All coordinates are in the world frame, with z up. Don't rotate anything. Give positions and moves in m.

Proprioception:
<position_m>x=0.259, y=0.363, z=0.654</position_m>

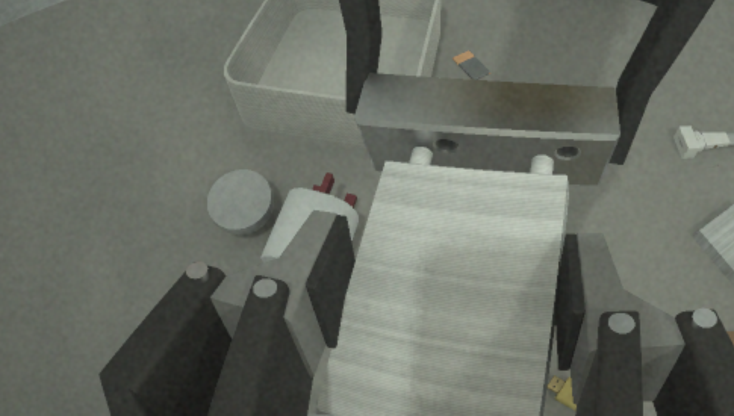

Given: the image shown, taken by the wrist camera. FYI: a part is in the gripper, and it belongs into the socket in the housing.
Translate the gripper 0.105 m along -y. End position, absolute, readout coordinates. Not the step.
x=0.259, y=0.258, z=0.654
